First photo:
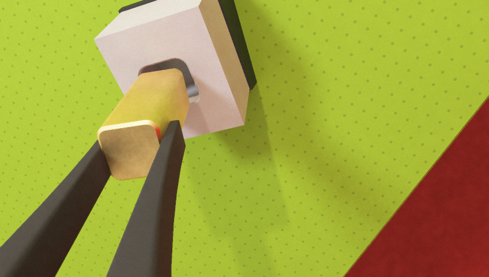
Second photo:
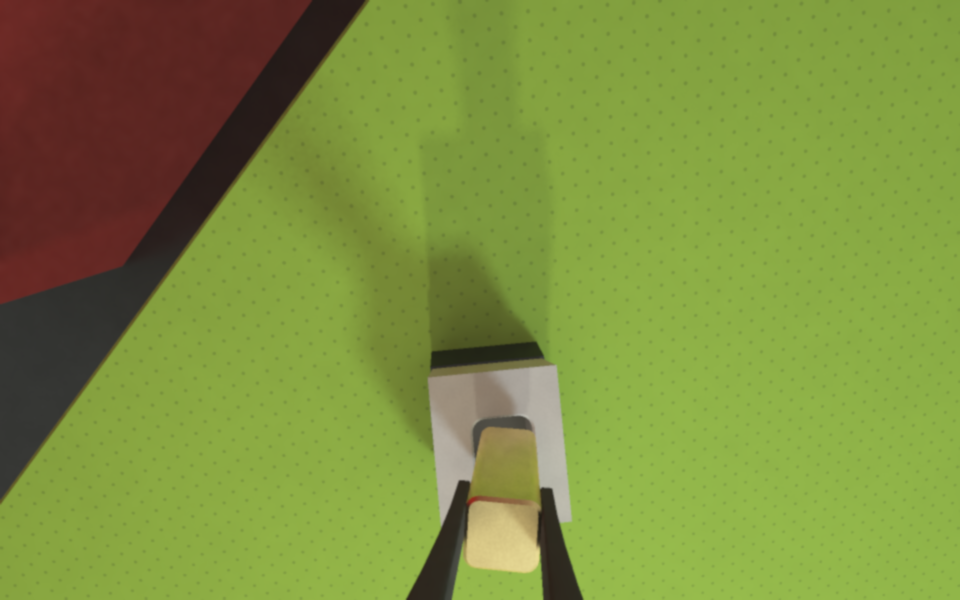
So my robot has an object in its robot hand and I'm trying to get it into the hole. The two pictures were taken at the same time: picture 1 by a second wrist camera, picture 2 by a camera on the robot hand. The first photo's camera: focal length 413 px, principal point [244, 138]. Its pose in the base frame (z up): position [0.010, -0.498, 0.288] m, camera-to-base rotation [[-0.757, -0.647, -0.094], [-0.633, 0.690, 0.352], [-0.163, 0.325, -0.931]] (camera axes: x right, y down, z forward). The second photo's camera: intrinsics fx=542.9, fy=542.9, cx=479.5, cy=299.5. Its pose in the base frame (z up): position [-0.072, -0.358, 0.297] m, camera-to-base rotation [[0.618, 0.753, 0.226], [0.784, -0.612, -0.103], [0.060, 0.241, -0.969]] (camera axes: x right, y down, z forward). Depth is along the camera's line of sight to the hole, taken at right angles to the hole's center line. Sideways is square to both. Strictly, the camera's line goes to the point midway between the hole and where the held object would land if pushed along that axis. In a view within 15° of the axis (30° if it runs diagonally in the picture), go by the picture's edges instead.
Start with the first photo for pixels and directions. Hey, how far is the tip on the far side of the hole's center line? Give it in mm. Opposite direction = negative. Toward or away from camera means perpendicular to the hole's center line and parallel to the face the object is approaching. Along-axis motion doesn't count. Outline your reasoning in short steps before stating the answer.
The first photo: tip at [164, 91], hole at [169, 86]
The second photo: tip at [507, 454], hole at [504, 448]
Let g be the gap along the axis, d the offset away from the first photo's camera, and s the offset to the right in the first photo
s ≈ -1.1 mm
In the first photo it looks 3.9 mm out along the axis: 0.52 g + 0.86 d = 3.9
In the second photo it looks 2.8 mm out along the axis: 0.24 g - 0.48 d - 0.85 s = 2.8
Solving: g = 7.6 mm, d = -0.1 mm
Answer: -0.1

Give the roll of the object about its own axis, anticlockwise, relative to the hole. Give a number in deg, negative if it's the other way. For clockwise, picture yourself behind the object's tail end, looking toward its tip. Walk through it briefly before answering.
Across its tip, its midline runs from [144, 94] to [184, 88]
Matched to the hole, that would run from [145, 97] to [183, 85]
So it's rolled about 9° clockwise
Answer: -9

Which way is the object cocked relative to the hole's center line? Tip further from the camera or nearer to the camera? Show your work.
If it were straight, the object would be seen about 32° from end-on
It's seen about 22° from end-on
Its tail end leans 32 - 22 = 10° nearer to the camera, so its tip points further from the camera
Answer: Further
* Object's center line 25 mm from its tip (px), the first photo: [155, 110]
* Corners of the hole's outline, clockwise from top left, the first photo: [136, 70], [182, 56], [201, 101], [157, 112]
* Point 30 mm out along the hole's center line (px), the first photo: [155, 115]
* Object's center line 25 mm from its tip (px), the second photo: [505, 478]
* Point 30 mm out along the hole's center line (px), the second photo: [510, 466]
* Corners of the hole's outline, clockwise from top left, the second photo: [471, 420], [531, 414], [537, 475], [476, 481]
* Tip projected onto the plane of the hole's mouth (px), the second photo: [505, 449]
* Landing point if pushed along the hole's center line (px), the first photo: [167, 84]

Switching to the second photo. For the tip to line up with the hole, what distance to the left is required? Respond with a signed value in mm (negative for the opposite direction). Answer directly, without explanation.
0.7

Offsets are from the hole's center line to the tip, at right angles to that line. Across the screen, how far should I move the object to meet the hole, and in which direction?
0.7 mm to the left
